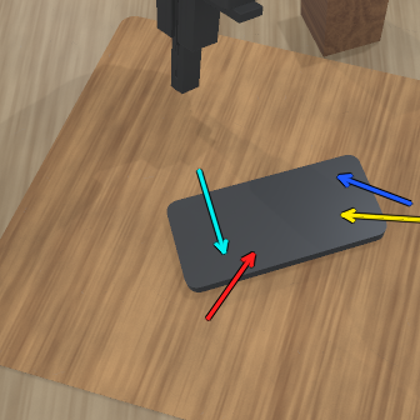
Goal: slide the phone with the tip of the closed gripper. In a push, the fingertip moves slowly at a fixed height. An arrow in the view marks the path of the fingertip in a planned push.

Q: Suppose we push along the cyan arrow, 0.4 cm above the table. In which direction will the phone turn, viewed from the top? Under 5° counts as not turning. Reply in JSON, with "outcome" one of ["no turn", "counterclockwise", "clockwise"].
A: {"outcome": "counterclockwise"}
